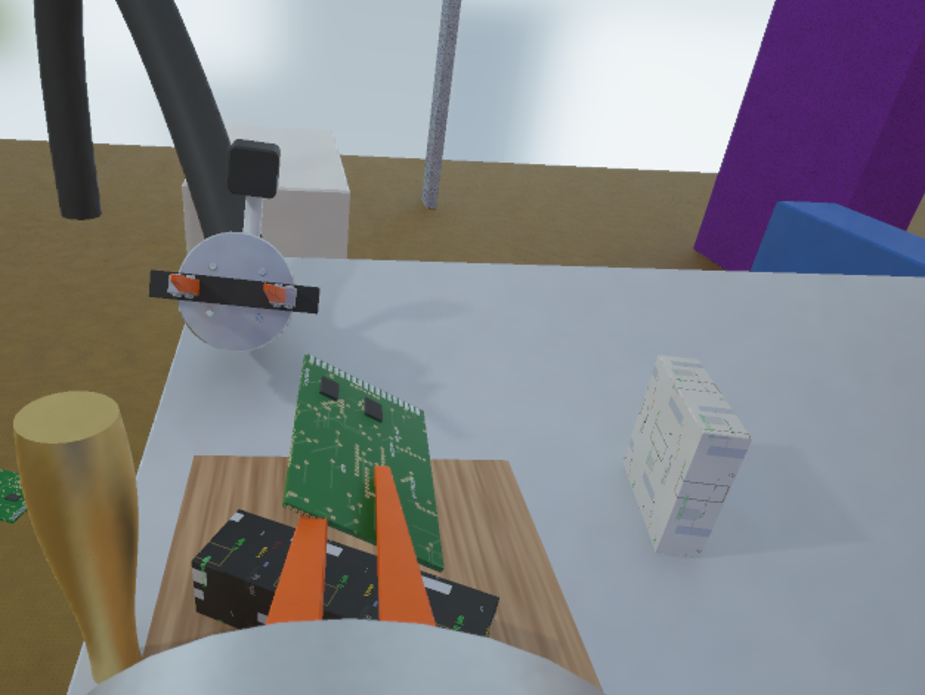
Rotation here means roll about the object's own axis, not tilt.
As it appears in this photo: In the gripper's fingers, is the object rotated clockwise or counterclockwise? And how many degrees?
Clockwise, 29°
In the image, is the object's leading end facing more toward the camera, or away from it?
Away
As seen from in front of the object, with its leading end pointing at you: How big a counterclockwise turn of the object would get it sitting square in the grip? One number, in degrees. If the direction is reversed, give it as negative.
-29
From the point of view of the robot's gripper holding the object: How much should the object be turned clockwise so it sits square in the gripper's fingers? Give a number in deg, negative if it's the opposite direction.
-29
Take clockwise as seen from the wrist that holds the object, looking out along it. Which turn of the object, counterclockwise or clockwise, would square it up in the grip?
Counterclockwise
